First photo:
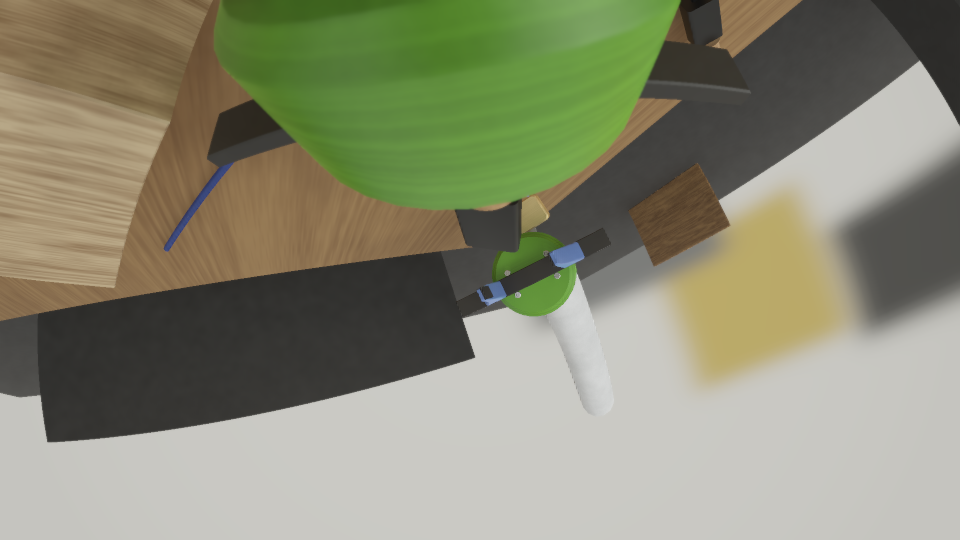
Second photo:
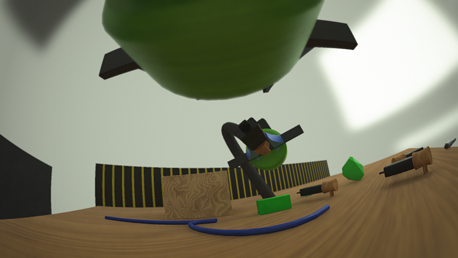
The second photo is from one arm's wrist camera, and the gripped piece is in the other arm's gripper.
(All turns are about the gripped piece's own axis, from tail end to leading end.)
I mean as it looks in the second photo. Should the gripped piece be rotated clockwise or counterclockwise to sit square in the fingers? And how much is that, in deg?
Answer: Clockwise, 15°
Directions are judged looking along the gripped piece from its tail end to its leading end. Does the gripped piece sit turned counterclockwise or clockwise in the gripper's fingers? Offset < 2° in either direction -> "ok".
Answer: Clockwise
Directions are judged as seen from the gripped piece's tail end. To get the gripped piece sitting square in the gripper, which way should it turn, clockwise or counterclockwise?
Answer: Counterclockwise
